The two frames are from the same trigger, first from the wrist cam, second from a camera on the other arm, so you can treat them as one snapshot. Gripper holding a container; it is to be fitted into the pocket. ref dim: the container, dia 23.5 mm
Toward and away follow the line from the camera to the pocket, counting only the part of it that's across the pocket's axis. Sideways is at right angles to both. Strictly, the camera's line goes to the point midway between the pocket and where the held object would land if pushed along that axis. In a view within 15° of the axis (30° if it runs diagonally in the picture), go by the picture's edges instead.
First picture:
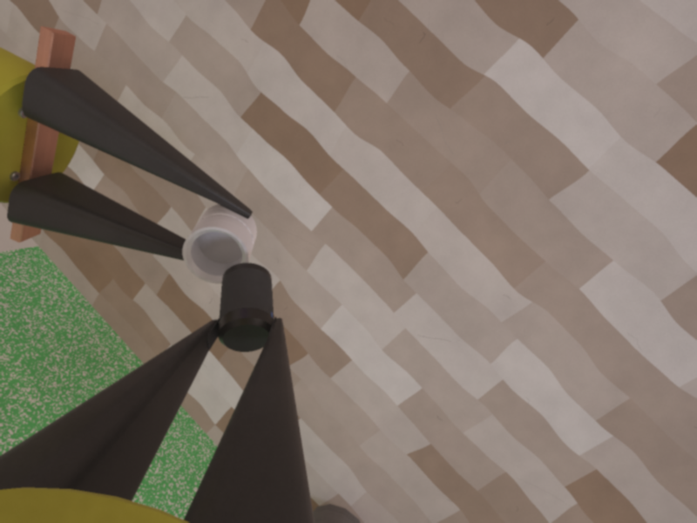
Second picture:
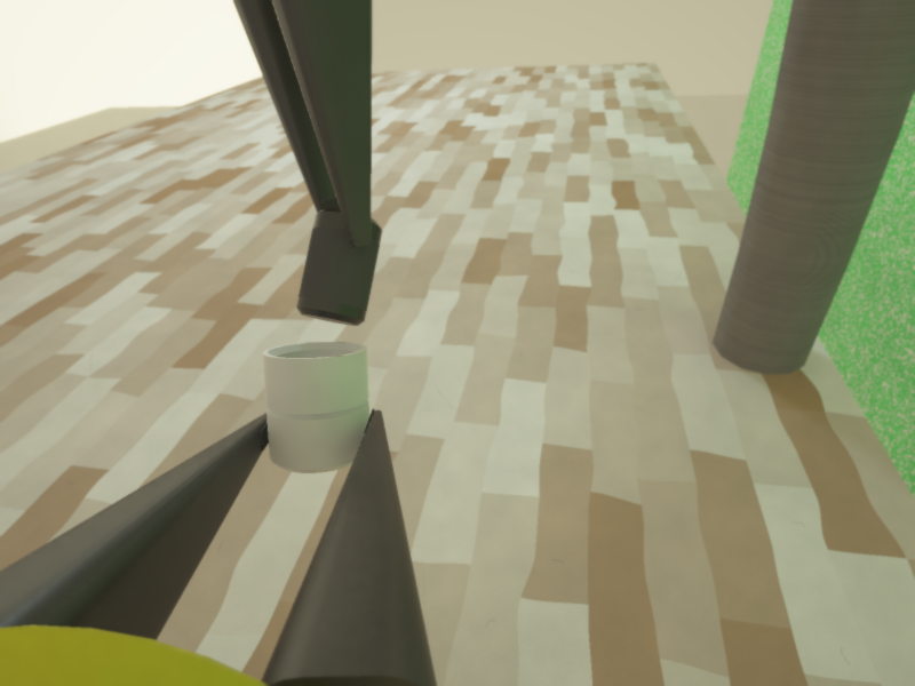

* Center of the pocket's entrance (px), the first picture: [215, 256]
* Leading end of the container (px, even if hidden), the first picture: [247, 277]
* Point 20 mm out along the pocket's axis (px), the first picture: [206, 276]
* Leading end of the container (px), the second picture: [329, 320]
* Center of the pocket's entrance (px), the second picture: [316, 349]
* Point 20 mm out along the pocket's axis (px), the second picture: [312, 285]
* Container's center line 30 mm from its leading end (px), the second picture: [346, 236]
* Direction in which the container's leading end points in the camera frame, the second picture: [-0.18, 0.98, -0.06]
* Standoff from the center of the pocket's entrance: 7 mm
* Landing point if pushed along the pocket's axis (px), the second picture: [330, 340]
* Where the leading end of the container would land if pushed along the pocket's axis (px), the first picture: [249, 270]

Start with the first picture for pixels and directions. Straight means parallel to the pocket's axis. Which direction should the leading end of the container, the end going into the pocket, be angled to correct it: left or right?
right

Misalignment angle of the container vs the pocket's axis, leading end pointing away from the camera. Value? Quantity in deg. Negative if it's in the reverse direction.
-12

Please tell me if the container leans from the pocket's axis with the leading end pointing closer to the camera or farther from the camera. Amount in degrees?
Closer, 12°

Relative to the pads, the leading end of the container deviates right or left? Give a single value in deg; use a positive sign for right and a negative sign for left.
-9

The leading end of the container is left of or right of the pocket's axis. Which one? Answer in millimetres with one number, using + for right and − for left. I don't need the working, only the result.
+17

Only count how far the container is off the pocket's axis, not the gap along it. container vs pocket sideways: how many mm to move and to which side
17 mm, left

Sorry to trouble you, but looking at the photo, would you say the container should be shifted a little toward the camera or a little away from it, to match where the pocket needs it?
toward

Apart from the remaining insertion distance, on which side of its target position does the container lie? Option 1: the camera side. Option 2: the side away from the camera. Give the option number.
2

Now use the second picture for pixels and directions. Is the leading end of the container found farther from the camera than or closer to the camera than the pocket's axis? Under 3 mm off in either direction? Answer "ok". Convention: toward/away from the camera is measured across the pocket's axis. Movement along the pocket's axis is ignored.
Farther

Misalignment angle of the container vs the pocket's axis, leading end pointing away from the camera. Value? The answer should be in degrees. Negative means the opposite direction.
-9

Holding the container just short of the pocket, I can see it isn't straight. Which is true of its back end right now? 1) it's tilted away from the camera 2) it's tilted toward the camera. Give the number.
1
